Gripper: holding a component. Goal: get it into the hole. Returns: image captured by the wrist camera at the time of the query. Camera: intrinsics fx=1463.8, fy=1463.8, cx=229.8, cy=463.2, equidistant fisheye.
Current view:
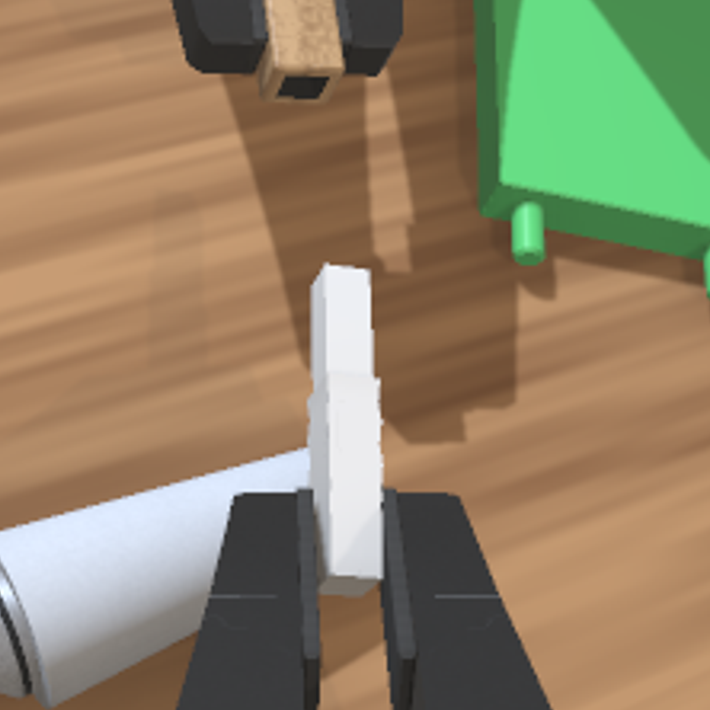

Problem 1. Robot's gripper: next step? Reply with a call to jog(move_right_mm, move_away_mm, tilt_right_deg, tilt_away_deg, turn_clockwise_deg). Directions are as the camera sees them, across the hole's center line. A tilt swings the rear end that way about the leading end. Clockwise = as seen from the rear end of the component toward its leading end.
jog(-1.5, 0.1, 5, 7, -3)

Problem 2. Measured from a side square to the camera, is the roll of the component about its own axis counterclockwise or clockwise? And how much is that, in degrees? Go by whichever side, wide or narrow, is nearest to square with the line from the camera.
Hard to tell from this view: probably between 36.0° clockwise and 4.0° clockwise. I'd look again from closer, or from another side.

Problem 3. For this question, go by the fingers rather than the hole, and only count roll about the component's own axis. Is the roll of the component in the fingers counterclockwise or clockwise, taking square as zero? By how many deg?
Unclear from this view: somewhere between 38.0° clockwise and 5.0° clockwise. I'd look again from closer, or from another side.
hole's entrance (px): (302, 87)
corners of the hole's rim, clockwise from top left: (285, 75), (330, 76), (318, 98), (275, 98)
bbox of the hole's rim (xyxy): [275, 75, 330, 98]
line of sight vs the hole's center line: 61.1°
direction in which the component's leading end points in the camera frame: [0.01, -0.93, 0.36]
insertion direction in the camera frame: [-0.10, -0.96, 0.25]
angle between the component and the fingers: 34.1°
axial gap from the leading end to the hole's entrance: 26 mm
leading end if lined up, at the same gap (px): (327, 279)
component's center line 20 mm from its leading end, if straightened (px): (360, 438)
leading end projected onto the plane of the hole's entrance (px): (313, 85)
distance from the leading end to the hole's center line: 1 mm
